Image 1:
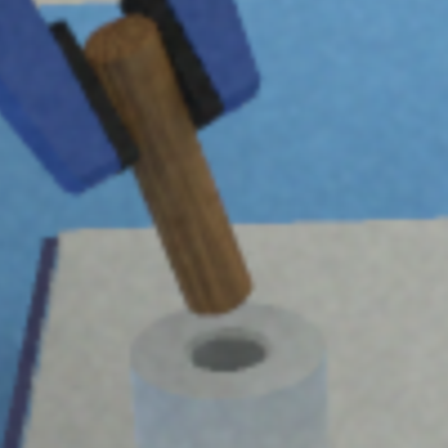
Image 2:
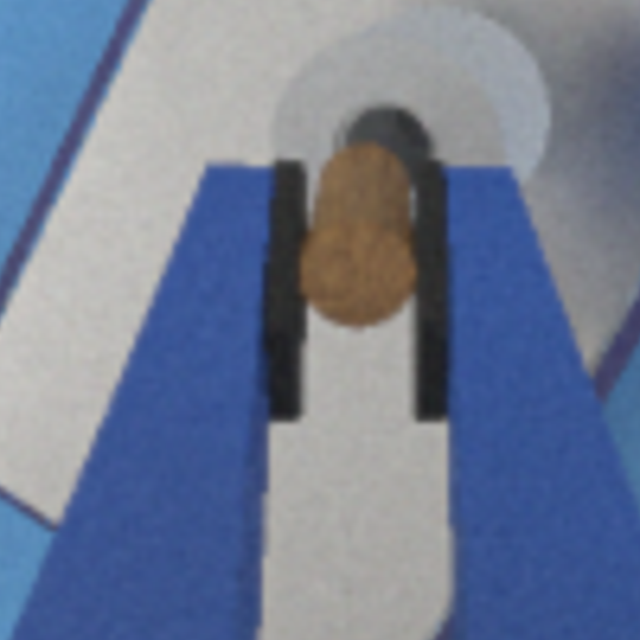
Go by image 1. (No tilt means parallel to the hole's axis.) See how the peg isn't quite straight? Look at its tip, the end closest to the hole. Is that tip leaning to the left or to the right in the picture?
Right
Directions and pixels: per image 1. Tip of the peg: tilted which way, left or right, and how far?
14° to the right
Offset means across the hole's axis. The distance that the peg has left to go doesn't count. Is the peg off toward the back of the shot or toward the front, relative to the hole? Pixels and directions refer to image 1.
Toward the back
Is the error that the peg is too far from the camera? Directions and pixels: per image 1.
Yes
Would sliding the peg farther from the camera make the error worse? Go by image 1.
Yes
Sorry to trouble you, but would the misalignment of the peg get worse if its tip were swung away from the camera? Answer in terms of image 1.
Yes
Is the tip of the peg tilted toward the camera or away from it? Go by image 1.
away
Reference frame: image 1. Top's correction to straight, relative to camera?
11° away from the camera.
